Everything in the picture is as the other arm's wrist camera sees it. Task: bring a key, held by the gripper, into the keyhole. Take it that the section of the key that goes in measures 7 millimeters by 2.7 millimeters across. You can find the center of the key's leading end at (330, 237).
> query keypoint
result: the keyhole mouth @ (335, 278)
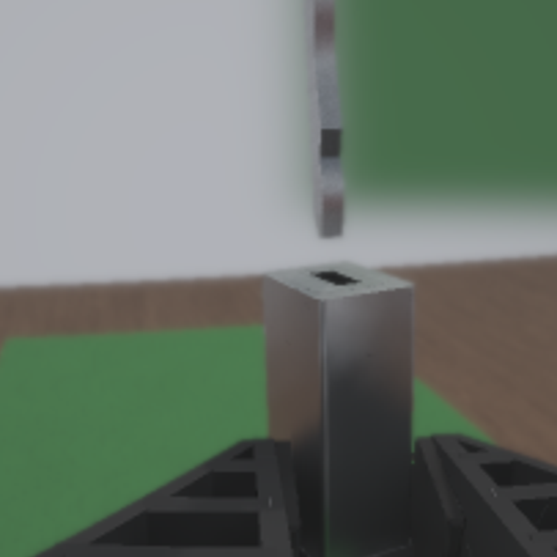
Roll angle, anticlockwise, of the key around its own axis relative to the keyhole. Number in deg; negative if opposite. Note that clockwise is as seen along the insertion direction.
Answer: -14
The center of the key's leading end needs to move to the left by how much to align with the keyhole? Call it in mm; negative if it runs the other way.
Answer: -0.4
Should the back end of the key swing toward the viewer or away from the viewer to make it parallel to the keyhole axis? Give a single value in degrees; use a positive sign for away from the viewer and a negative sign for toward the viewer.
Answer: -9
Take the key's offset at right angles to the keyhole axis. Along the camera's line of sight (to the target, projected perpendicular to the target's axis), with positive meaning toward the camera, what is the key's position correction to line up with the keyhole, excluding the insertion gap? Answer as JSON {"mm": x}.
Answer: {"mm": 3.8}
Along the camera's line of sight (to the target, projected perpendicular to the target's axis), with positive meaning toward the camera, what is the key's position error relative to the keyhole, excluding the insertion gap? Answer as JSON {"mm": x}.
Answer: {"mm": -3.8}
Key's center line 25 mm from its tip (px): (321, 38)
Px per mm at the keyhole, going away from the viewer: 1.9
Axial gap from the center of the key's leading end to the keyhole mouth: 4.3 mm
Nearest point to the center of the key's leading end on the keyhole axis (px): (334, 243)
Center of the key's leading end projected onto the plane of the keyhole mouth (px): (331, 271)
